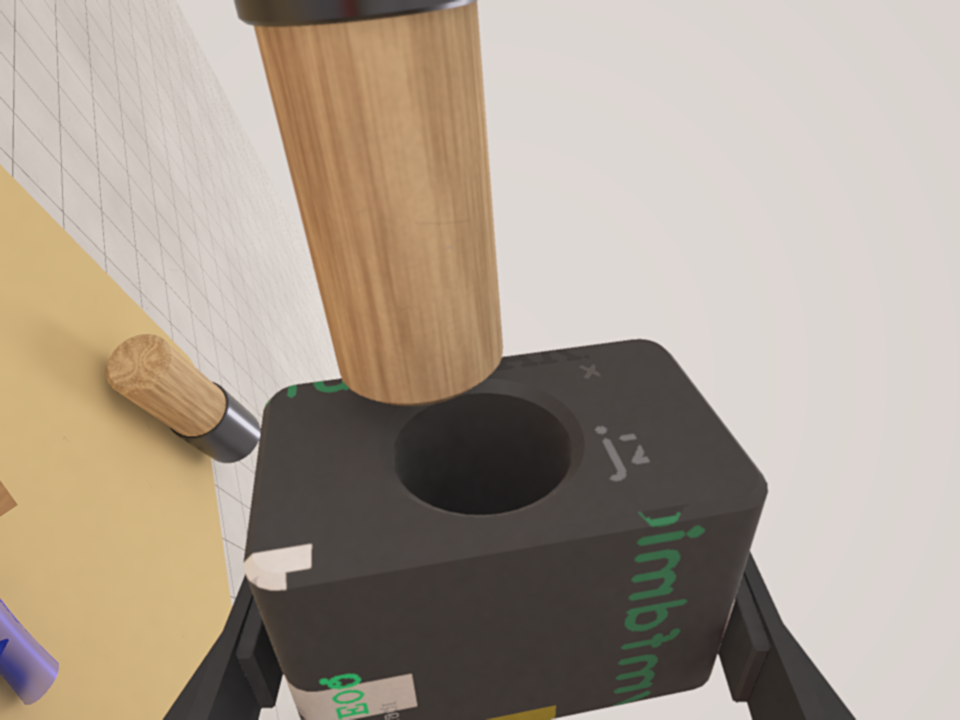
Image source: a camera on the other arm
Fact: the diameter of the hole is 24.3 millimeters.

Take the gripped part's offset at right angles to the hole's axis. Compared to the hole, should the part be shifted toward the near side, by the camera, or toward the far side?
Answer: Toward the near side, 13.7 mm.
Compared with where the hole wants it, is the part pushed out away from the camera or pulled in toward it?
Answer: Pushed out
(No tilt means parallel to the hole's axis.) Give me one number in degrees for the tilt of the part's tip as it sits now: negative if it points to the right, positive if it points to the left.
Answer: -3°
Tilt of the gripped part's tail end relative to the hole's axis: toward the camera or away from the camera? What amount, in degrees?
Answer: 1° away
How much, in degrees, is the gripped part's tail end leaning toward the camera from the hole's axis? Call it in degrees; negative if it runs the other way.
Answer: -1
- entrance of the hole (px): (481, 439)
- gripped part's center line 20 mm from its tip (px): (402, 237)
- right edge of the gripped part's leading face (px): (490, 356)
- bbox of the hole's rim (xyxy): [391, 385, 572, 506]
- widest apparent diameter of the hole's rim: 181 px
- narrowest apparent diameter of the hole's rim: 121 px
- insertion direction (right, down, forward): [0.03, 0.81, 0.58]
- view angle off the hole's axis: 49°
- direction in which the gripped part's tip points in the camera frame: [0.08, 0.82, 0.57]
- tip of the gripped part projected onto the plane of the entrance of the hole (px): (424, 382)
